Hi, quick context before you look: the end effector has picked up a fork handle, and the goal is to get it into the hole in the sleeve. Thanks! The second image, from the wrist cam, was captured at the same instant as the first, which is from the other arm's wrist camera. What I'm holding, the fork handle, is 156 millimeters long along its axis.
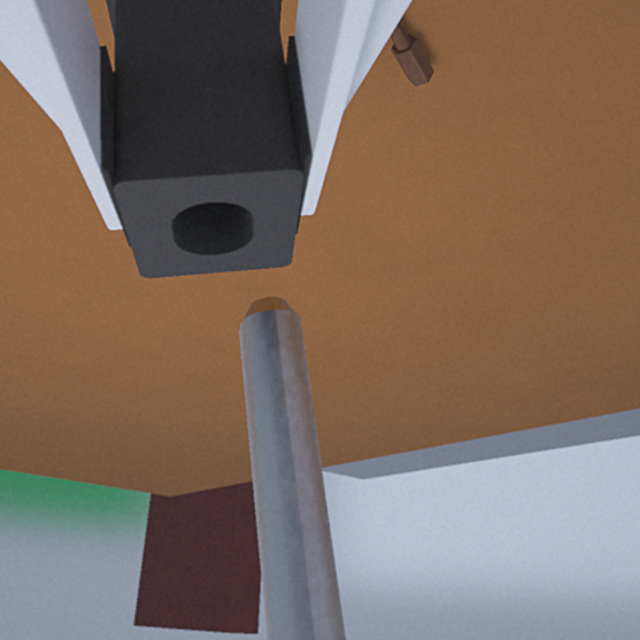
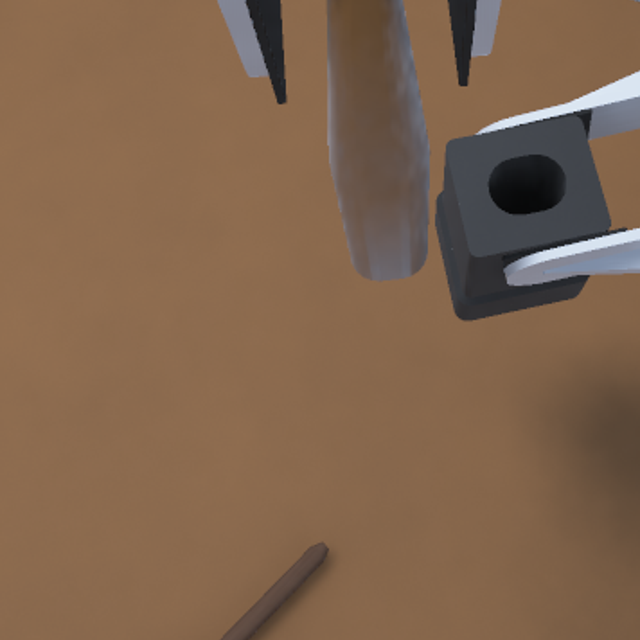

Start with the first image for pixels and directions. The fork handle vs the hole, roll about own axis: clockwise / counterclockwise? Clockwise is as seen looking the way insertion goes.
Clockwise
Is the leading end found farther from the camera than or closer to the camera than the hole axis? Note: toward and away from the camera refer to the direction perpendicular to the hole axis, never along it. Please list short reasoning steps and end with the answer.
The first image: leading end at (267, 306), hole at (213, 230)
The second image: leading end at (389, 256), hole at (527, 184)
Let g be the gap along the axis, d the offset away from the first image's camera, and s the offset to the right in the first image
s ≈ 8.0 mm
In the first image it looks 15.8 mm out along the axis: 0.87 g + 0.49 d - 0.02 s = 15.8
In the second image it looks -22.8 mm across the axis (right is positive): -0.85 d + 0.52 s = -22.8
Solving: g = 0.5 mm, d = 31.7 mm
Answer: Farther
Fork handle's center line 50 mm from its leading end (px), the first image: (300, 593)
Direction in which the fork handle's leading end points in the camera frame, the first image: [-0.11, -0.87, 0.48]
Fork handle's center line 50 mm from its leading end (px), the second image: (381, 174)
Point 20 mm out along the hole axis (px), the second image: (537, 150)
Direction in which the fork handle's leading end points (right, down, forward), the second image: [-0.03, 0.42, 0.91]
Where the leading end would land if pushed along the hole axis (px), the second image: (389, 257)
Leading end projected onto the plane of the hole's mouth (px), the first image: (267, 304)
